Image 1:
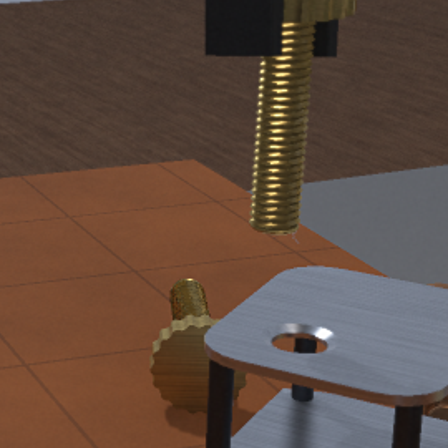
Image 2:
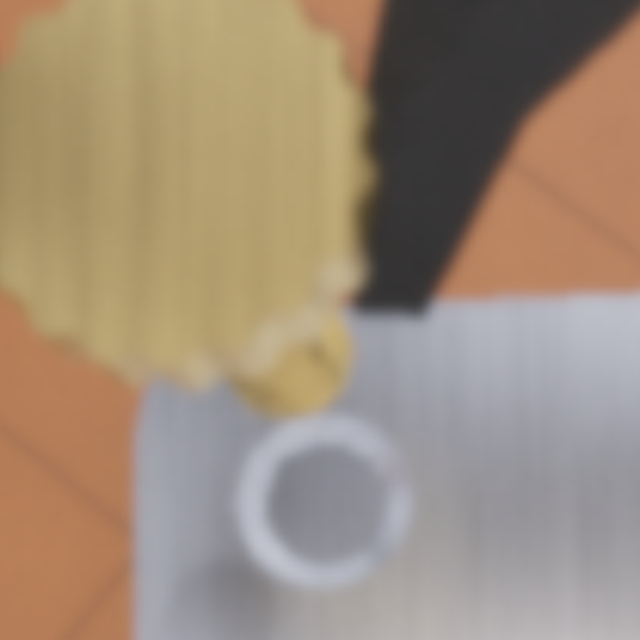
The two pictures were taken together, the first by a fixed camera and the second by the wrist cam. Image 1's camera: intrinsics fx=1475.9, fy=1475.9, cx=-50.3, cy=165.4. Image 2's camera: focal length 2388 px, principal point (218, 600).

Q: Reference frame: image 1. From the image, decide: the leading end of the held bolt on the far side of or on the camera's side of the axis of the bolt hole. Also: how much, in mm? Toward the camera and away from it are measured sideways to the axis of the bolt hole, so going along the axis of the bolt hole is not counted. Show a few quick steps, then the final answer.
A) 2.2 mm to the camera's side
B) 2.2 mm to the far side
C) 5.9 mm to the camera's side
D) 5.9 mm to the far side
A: Image 1: tip at (274, 226), bolt hole at (299, 338)
Image 2: tip at (291, 360), bolt hole at (324, 500)
Let g be the gap along the axis, d the offset away from image 1's camera, and s the offset to the right in image 1
s ≈ -6.3 mm
In image 1 it looks 21.5 mm out along the axis: 0.92 g + 0.39 d = 21.5
In image 2 it looks 3.2 mm across the axis (right is positive): 0.99 d - 0.16 s = 3.2
Solving: g = 22.4 mm, d = 2.2 mm
So: B
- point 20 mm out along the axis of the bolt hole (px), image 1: (305, 244)
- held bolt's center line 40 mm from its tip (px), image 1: (288, 29)
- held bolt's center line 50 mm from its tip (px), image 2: (165, 165)
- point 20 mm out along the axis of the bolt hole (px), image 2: (296, 451)
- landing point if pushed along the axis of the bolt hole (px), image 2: (323, 424)
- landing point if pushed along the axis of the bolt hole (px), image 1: (268, 331)

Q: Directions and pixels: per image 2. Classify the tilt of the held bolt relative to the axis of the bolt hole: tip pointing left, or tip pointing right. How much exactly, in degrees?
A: right, 1°
